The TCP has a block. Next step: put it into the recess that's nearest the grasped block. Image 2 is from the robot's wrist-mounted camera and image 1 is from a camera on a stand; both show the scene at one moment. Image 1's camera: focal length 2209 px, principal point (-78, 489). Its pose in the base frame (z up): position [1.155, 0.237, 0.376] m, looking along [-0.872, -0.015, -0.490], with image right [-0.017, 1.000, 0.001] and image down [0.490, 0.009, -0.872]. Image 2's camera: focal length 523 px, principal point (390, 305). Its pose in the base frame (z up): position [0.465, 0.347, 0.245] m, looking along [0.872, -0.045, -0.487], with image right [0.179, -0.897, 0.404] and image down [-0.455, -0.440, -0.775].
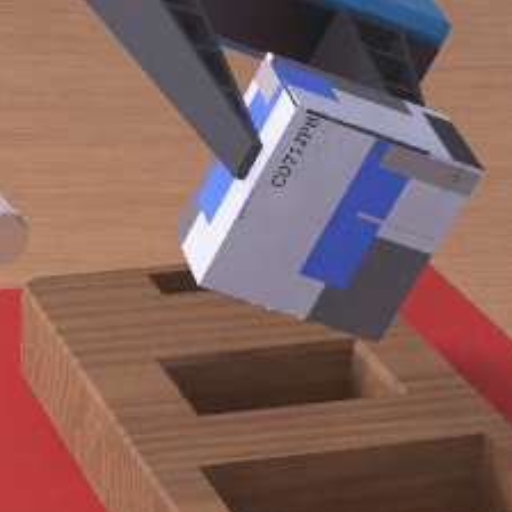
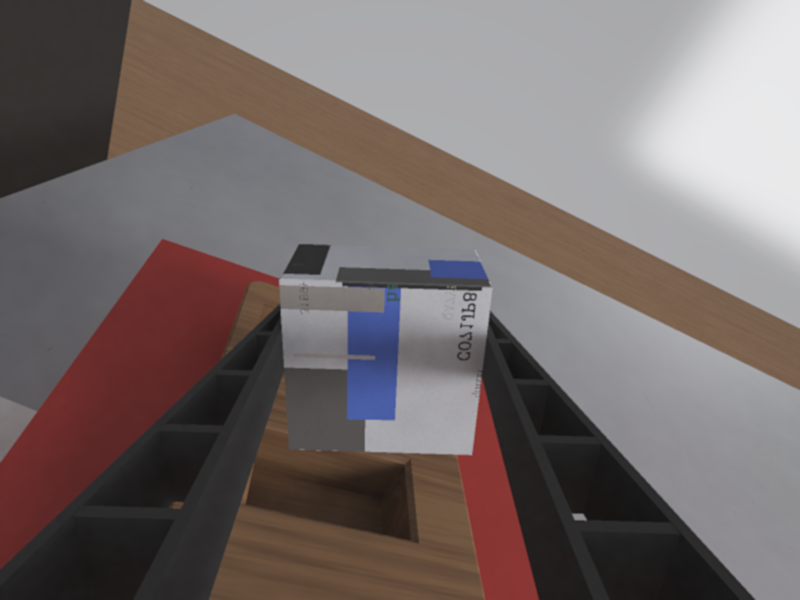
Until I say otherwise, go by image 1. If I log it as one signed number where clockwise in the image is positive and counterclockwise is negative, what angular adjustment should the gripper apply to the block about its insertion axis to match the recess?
-4.9°
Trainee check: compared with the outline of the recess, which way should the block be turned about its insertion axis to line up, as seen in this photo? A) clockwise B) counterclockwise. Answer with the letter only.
B
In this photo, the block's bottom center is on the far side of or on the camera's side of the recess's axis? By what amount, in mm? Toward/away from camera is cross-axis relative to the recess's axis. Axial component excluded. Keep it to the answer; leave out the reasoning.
Camera's side, 4 mm
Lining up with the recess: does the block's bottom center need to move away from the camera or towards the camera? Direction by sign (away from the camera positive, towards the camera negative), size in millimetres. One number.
4
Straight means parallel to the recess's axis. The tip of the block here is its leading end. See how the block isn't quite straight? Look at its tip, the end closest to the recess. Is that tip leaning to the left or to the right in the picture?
Left
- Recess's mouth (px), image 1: (280, 375)
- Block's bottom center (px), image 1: (274, 285)
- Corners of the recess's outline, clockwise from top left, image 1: (163, 360), (353, 341), (400, 390), (202, 412)
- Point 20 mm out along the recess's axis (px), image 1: (286, 311)
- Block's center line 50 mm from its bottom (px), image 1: (364, 130)
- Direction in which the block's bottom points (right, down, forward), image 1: [-0.39, 0.77, 0.51]
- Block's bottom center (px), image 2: (381, 422)
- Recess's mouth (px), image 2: (335, 478)
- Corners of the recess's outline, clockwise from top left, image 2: (263, 423), (406, 461), (413, 537), (246, 500)
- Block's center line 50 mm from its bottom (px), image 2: (386, 283)
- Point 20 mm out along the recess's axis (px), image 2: (356, 442)
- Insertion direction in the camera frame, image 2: [-0.40, 0.77, 0.49]
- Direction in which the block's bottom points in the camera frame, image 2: [-0.03, 0.91, 0.41]
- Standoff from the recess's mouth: 29 mm
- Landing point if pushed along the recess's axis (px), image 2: (349, 476)
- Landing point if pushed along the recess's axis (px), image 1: (266, 381)
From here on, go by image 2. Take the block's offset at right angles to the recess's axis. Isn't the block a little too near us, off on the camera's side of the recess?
No
